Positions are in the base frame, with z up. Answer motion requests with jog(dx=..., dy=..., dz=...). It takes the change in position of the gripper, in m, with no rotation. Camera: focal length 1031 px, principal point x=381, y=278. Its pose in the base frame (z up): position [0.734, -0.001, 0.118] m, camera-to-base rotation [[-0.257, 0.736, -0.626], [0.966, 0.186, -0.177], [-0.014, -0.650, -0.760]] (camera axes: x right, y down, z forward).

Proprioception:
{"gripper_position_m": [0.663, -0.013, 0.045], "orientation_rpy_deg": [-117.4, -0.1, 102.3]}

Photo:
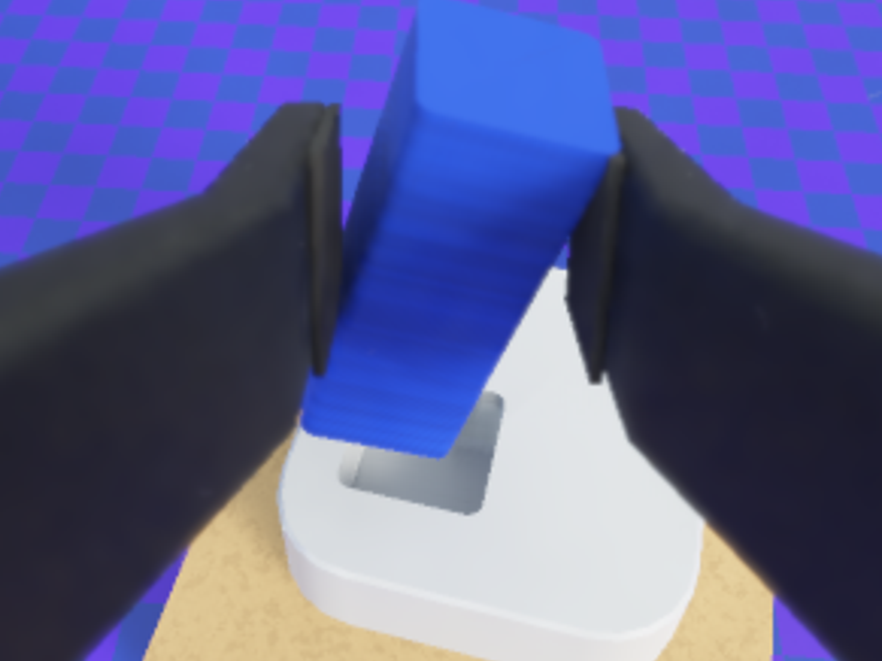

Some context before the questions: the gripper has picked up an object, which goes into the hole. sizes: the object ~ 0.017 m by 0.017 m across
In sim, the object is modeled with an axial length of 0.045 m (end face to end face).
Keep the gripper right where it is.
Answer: jog(dx=0.000, dy=0.000, dz=0.000)

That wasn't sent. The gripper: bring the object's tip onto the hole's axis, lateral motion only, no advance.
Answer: jog(dx=0.000, dy=0.006, dz=0.000)
